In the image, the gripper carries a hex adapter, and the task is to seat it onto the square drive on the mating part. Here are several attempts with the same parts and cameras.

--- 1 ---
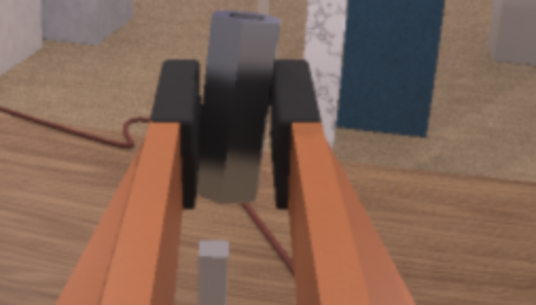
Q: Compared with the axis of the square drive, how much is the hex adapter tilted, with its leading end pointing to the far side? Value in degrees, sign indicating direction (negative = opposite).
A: -7
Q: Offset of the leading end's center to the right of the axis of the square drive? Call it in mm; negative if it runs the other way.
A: 2.1
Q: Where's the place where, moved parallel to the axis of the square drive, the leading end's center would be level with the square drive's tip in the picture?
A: (224, 240)

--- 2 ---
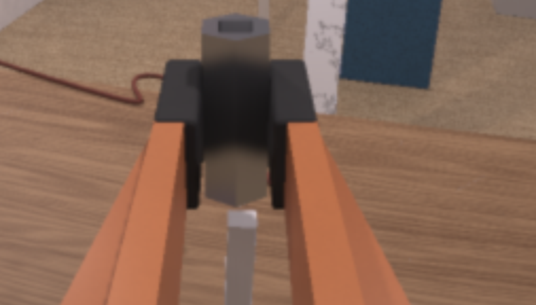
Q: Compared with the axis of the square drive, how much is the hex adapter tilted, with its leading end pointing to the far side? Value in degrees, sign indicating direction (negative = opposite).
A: 0
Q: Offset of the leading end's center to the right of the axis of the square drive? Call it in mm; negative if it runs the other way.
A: -1.8
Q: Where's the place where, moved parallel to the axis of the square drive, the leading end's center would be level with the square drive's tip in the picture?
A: (234, 217)

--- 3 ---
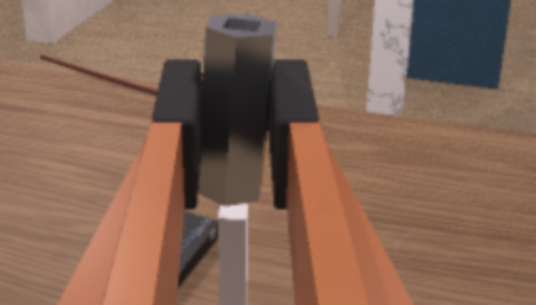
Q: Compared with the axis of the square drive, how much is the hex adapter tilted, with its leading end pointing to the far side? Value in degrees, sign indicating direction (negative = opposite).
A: -2
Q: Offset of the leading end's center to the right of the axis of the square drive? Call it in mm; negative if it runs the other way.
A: -0.7
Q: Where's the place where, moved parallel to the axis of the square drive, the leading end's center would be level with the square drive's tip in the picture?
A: (230, 227)

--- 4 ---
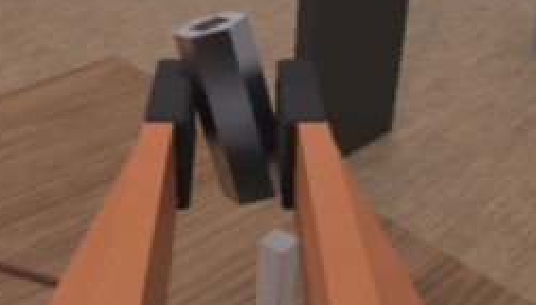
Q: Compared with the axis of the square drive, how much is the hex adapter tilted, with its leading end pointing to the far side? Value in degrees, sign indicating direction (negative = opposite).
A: -8
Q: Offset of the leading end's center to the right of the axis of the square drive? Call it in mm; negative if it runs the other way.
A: -5.2
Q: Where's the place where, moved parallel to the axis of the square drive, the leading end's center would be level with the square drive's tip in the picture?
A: (255, 230)

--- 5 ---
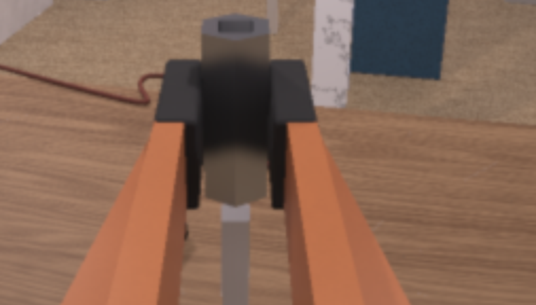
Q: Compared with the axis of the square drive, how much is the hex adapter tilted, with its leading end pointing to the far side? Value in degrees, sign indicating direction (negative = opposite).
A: 0
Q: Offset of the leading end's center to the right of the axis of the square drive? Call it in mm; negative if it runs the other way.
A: 0.0
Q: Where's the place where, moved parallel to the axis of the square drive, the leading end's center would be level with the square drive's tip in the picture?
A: (235, 212)

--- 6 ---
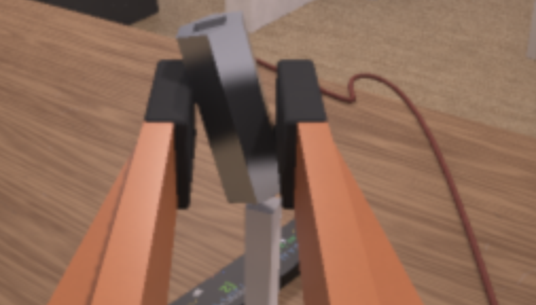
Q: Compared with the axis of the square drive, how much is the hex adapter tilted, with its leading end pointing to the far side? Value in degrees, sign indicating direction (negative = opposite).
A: -5
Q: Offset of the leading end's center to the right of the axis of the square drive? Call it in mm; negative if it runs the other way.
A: -1.3
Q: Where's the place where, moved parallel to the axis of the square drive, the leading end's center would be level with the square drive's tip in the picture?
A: (257, 203)

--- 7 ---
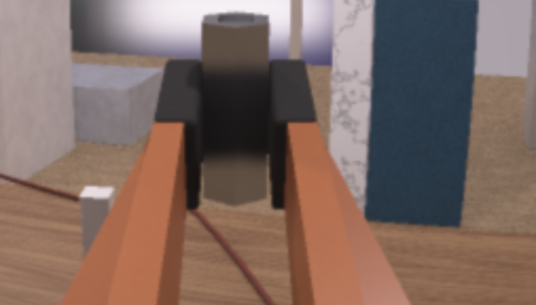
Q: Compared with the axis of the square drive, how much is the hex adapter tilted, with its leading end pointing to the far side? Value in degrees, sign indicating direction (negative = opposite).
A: 5
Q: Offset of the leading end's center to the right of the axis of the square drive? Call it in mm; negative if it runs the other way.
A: 29.5
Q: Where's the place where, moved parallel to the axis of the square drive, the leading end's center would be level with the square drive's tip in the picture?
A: (235, 194)
